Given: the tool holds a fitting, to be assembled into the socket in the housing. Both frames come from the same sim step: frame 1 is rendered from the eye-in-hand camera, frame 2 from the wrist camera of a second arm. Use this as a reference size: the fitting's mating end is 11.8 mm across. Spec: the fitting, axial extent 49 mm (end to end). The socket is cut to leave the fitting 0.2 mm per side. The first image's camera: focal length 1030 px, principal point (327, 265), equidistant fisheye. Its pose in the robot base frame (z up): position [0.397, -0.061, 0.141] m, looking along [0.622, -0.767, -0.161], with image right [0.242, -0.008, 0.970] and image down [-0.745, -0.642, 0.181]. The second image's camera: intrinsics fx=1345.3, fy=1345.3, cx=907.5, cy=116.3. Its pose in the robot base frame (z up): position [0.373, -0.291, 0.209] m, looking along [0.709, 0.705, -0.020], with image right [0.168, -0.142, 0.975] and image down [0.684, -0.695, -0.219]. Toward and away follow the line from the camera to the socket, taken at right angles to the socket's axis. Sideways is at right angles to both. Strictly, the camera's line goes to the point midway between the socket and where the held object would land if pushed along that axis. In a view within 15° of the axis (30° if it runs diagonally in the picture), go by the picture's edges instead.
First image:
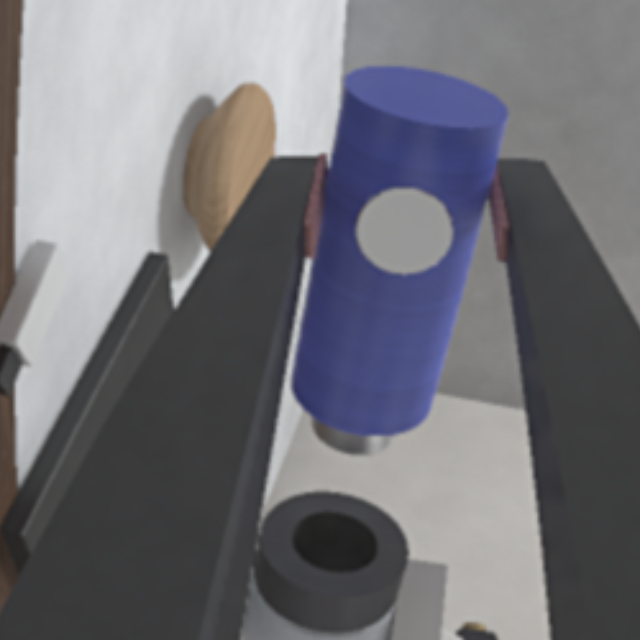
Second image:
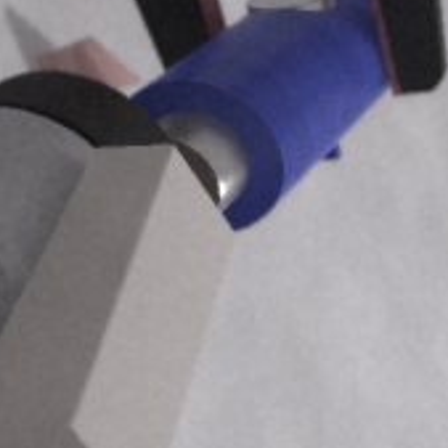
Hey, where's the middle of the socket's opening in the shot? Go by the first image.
(334, 541)

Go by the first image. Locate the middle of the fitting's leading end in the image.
(352, 429)

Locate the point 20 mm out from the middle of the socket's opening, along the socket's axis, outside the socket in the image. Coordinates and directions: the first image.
(359, 431)

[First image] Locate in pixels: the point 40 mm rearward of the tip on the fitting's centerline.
(412, 163)

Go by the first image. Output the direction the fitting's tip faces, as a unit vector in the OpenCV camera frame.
[-0.16, 0.86, 0.48]

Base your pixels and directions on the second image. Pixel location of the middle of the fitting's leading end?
(167, 184)

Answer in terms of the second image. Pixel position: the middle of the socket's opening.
(74, 172)

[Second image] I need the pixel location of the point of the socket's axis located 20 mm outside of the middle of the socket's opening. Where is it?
(178, 93)

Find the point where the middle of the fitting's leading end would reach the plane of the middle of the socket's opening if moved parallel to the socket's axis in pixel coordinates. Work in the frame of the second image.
(96, 246)

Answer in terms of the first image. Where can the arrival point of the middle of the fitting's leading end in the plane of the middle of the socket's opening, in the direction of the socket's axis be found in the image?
(336, 502)

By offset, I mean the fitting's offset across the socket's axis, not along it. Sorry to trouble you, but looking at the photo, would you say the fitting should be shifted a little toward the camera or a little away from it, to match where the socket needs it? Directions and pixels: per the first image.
toward

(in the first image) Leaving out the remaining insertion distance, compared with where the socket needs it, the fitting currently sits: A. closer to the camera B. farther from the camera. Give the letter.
B

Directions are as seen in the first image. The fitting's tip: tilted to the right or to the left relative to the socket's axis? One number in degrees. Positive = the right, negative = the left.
-1
